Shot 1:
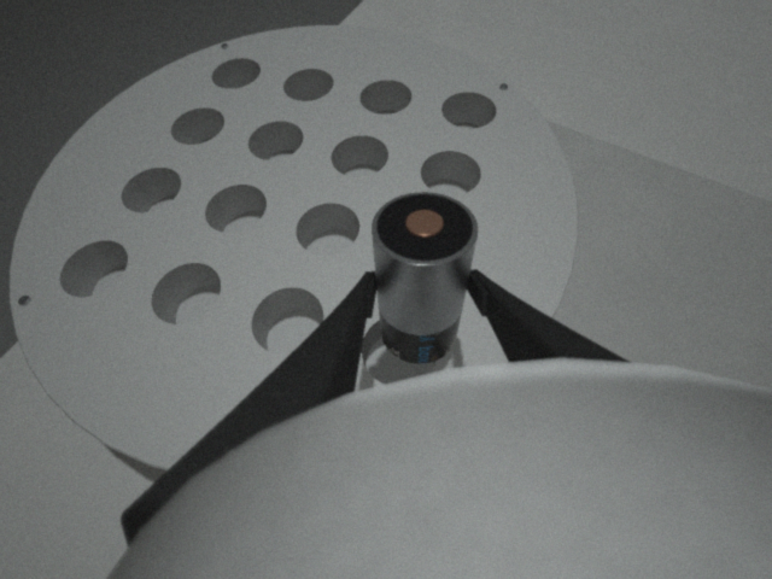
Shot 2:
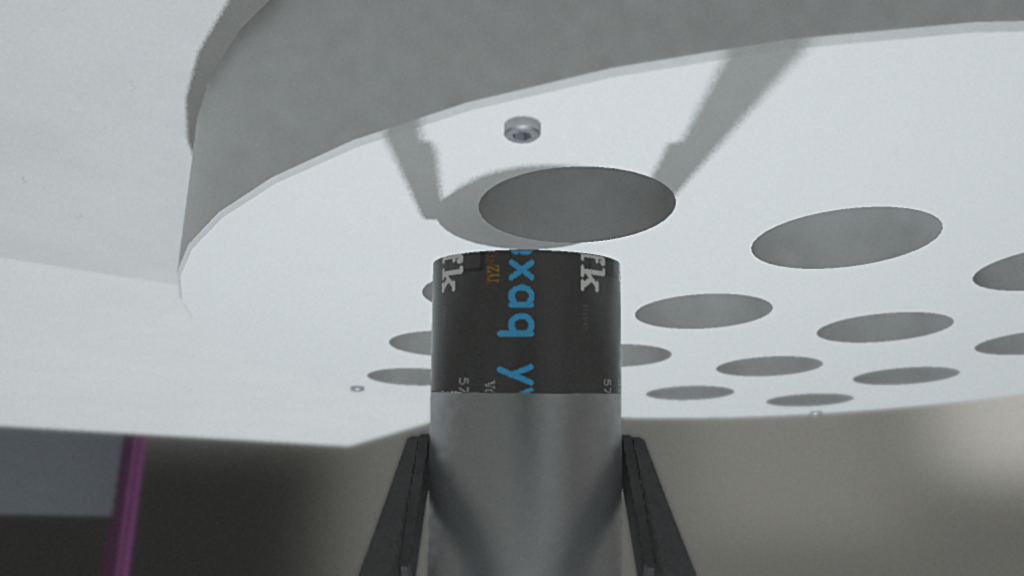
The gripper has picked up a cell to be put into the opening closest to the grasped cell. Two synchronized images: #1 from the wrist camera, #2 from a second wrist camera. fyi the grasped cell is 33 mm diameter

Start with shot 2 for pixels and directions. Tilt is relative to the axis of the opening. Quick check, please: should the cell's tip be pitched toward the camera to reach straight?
No
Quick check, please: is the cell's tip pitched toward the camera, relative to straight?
Yes
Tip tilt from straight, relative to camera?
10° toward the camera.
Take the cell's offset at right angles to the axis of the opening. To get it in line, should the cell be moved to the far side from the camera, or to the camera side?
To the camera side, 5.5 mm.
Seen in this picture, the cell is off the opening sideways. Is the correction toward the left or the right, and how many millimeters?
Toward the right, 8.8 mm
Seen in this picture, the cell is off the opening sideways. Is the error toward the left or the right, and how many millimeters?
Toward the left, 8.8 mm
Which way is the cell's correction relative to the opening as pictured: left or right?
Right
